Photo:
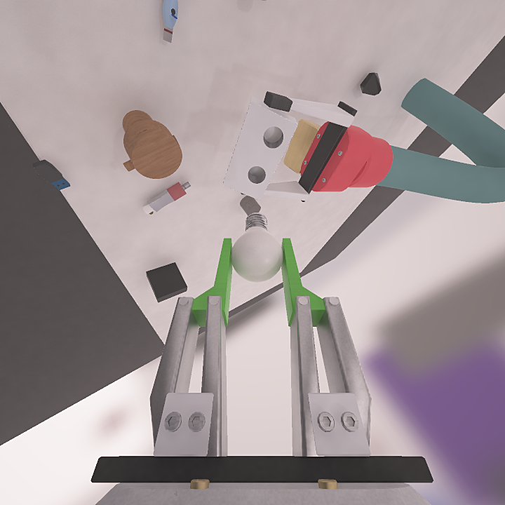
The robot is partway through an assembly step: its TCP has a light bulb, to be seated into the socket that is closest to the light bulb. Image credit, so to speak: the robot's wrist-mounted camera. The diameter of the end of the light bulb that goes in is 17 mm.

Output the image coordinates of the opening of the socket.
[256, 175]
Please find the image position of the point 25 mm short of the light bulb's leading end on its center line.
[256, 243]
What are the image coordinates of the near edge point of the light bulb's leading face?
[256, 212]
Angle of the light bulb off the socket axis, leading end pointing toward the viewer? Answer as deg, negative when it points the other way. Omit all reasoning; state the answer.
4
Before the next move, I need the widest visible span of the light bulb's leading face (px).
20 px
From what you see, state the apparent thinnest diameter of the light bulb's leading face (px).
16 px
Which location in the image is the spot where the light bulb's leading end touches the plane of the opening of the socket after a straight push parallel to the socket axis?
[257, 182]
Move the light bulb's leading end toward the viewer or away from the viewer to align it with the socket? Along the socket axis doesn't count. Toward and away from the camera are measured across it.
toward
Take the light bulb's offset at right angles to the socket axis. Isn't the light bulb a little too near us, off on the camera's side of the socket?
No
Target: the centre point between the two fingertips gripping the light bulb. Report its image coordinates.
[256, 248]
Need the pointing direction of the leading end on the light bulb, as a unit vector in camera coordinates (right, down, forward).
[0.00, -0.73, 0.68]
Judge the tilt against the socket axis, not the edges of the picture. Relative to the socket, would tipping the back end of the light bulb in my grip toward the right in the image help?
No
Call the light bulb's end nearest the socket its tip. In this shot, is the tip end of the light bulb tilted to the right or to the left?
It's tilted to the left.
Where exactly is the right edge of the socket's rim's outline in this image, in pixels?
[265, 175]
